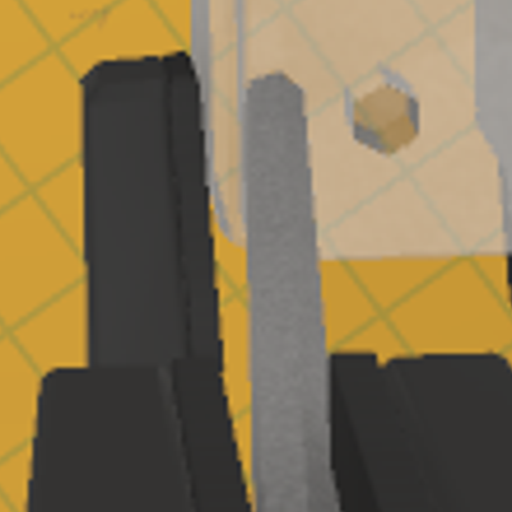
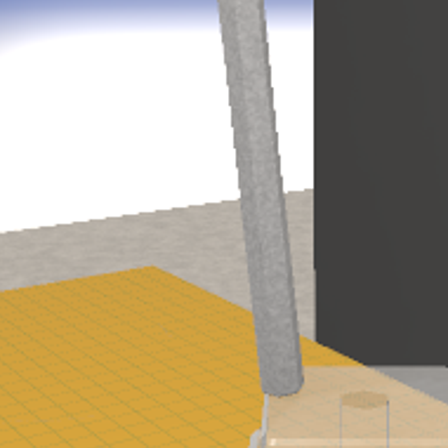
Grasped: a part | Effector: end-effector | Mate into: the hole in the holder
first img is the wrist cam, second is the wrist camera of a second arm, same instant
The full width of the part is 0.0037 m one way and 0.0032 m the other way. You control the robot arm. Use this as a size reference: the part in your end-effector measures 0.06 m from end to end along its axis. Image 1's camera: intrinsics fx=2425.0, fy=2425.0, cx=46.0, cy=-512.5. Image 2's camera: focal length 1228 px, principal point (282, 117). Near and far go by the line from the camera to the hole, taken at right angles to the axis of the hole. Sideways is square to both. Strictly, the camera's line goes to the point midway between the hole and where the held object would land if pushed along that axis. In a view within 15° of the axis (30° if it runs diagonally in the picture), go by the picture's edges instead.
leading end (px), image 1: (273, 99)
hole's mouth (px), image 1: (386, 120)
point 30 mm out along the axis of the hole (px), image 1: (490, 331)
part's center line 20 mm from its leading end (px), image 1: (282, 251)
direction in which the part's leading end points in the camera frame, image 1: [0.07, -0.13, 0.99]
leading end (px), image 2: (283, 389)
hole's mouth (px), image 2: (364, 399)
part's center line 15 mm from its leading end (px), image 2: (264, 213)
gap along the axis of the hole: 0 mm
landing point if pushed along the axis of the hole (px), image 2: (283, 392)
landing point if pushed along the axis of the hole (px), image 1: (273, 97)
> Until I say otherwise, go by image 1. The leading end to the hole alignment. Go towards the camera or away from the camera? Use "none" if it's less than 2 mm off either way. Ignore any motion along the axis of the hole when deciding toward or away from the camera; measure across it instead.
away
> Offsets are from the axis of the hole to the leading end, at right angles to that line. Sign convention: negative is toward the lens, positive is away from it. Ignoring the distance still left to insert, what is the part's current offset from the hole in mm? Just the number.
-4
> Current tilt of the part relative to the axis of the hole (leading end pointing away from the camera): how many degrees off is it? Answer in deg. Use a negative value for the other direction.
-2
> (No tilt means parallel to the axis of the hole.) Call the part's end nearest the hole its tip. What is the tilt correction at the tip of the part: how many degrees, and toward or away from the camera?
2° away from the camera
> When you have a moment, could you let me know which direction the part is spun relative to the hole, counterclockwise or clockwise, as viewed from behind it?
Clockwise
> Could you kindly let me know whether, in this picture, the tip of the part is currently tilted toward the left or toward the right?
The tip is tilted toward the right.
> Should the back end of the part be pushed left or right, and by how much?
Right, 6°
